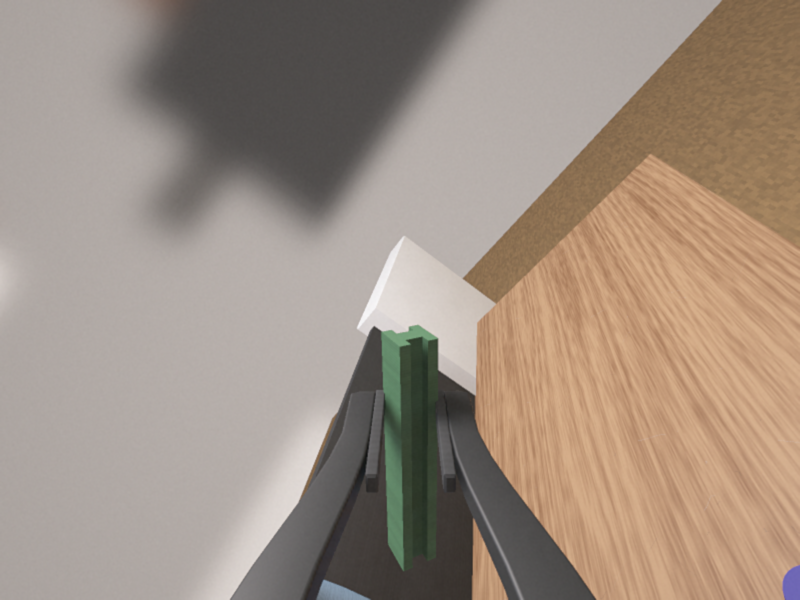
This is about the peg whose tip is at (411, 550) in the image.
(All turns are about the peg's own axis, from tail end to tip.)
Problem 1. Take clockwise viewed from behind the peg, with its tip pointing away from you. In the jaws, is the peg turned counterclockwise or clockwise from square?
Counterclockwise
